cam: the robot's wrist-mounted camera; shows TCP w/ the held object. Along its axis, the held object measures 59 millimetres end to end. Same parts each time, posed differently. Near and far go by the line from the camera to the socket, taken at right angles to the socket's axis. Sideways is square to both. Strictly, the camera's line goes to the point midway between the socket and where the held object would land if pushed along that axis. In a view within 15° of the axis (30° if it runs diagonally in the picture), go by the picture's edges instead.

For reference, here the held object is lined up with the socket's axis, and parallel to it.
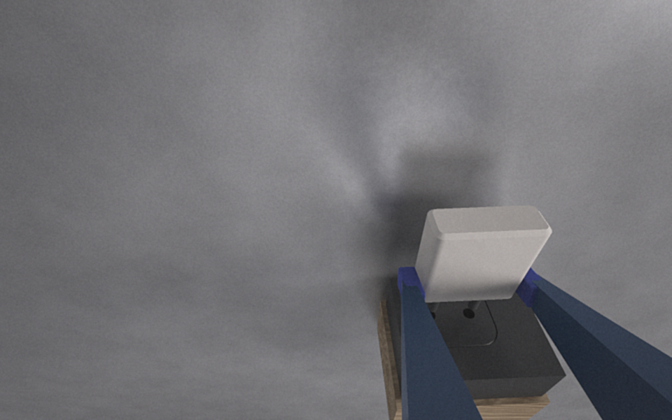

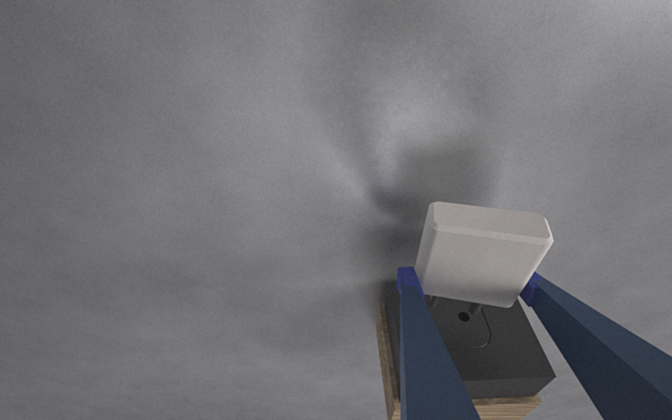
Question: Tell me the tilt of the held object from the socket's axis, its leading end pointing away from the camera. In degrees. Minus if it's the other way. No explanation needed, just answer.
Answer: 0

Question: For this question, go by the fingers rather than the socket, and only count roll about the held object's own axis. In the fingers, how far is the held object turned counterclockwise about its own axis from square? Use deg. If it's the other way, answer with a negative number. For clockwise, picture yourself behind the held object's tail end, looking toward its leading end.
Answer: -14

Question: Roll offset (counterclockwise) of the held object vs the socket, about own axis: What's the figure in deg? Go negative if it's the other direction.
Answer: -14
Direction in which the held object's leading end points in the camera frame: [0.02, 0.73, 0.69]
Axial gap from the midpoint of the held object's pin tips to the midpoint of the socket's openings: 13.3 mm

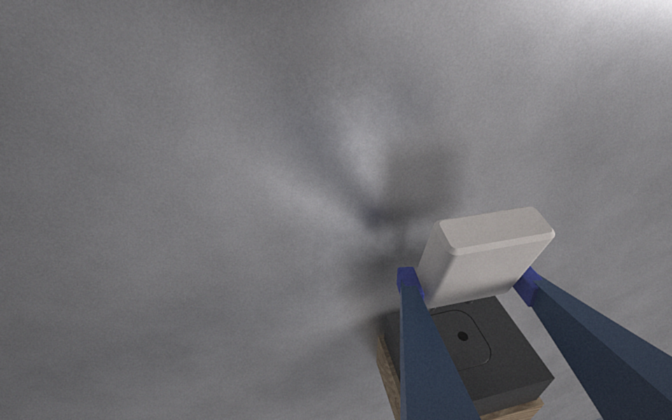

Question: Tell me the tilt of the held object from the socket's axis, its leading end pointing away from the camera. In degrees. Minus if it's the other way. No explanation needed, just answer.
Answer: 6

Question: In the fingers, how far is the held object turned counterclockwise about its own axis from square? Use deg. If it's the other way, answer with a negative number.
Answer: 10

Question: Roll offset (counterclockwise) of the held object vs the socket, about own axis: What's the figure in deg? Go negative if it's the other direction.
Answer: -1
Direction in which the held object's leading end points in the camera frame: [-0.02, 0.66, 0.75]
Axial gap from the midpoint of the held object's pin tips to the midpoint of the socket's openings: 29.8 mm
